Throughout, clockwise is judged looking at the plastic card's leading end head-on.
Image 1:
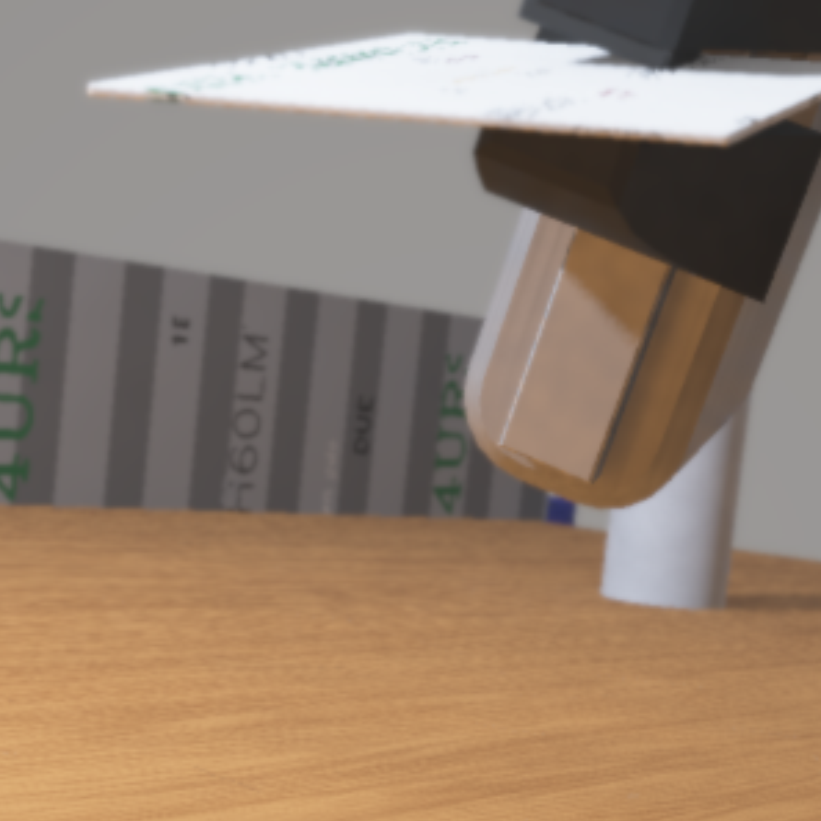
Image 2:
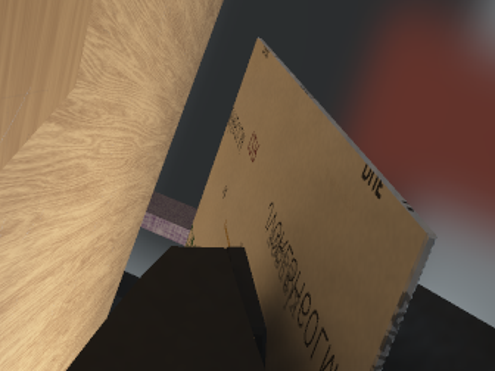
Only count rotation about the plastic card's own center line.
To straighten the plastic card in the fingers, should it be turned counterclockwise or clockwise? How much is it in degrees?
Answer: clockwise, 16.5°

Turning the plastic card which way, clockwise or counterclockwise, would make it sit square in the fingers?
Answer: clockwise

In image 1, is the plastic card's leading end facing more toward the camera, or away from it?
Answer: toward
